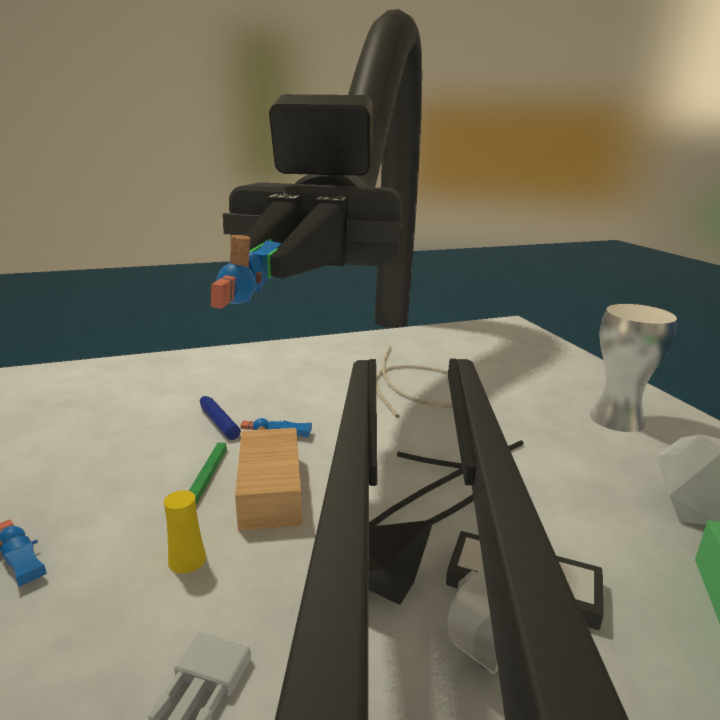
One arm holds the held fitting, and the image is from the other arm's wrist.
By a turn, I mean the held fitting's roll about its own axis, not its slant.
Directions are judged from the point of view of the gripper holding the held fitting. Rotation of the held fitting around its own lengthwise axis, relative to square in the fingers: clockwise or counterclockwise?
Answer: Counterclockwise

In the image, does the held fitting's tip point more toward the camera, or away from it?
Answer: Toward
